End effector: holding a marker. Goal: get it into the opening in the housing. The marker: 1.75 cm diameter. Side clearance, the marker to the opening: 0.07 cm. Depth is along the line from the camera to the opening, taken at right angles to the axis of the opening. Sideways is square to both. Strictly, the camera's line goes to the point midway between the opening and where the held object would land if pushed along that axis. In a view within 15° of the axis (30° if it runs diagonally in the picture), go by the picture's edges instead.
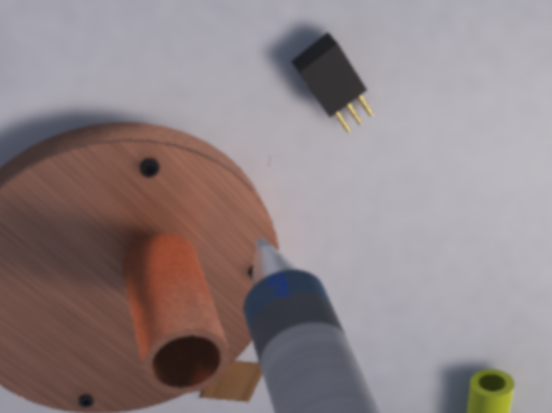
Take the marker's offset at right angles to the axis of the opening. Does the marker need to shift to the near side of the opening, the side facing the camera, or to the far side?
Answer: far
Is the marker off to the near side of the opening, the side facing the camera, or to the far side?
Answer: near
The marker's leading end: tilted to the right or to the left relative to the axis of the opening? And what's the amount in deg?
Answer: 2.3 deg right
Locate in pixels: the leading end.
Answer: [260, 240]
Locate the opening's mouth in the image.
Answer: [186, 362]
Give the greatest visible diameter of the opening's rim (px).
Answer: 70
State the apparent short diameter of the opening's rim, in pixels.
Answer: 50
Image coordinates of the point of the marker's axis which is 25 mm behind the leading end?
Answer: [284, 303]
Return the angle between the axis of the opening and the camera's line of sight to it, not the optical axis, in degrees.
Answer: 42.8
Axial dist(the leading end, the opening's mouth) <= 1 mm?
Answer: Yes
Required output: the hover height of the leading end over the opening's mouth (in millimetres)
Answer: 0
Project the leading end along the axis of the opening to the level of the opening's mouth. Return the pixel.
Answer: [260, 240]
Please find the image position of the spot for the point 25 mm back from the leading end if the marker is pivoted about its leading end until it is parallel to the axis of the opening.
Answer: [289, 303]
